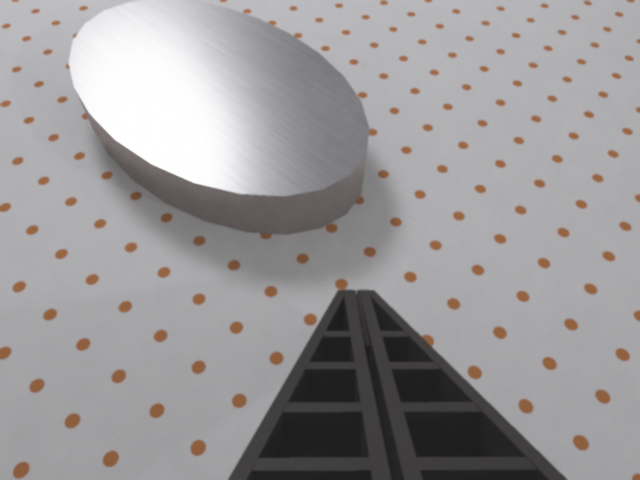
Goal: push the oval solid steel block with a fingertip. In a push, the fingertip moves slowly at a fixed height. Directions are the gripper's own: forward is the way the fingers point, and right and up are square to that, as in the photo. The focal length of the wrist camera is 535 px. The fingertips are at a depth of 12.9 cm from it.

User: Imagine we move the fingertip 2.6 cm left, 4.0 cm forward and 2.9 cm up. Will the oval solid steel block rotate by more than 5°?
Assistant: No

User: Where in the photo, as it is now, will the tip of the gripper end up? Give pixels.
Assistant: [257, 169]

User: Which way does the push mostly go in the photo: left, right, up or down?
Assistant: up

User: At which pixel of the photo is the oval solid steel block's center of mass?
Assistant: [215, 103]
